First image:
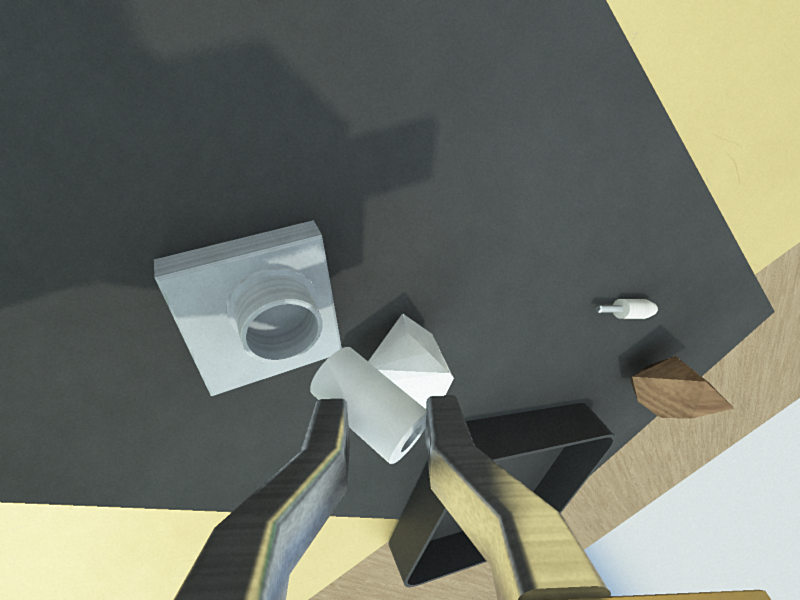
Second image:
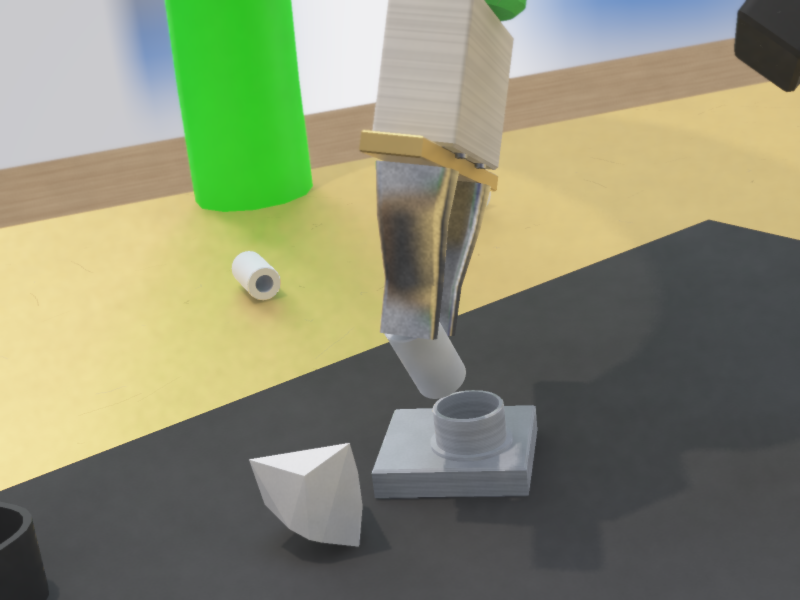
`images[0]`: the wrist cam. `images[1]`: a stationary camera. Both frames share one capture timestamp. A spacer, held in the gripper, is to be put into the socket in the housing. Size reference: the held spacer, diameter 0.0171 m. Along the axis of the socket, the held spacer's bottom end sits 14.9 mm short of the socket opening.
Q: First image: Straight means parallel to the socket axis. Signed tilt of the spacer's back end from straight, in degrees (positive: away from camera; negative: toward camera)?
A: +16°

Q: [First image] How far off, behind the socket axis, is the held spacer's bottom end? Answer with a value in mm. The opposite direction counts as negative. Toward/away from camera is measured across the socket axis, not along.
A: 7.2

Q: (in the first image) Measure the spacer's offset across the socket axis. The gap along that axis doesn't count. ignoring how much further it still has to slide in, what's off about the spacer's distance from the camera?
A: it's too far

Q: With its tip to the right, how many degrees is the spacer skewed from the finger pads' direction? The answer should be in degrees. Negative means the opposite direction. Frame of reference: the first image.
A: -47

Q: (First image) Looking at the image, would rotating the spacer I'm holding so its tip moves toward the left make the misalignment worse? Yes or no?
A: Yes

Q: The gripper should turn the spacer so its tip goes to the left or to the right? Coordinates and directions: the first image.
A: So the tip goes to the right.

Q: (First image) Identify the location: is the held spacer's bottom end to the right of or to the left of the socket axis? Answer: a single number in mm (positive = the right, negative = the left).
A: 9.2

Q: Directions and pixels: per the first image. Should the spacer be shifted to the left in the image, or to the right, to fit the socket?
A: It should be shifted to the left.
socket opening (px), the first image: [283, 333]
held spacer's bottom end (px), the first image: [332, 370]
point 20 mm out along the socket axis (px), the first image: [299, 380]
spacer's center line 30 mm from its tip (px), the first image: [411, 438]
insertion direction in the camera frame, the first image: [-0.39, -0.58, 0.71]
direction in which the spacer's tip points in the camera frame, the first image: [-0.76, -0.55, 0.36]
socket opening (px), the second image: [467, 405]
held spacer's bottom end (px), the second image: [441, 377]
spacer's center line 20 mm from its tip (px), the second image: [419, 340]
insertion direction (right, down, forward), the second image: [0.11, 0.93, 0.35]
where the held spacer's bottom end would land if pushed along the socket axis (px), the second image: [446, 418]
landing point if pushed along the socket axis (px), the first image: [318, 337]

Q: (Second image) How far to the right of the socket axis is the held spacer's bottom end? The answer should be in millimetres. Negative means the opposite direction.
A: -7.8

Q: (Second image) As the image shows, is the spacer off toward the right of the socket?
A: No
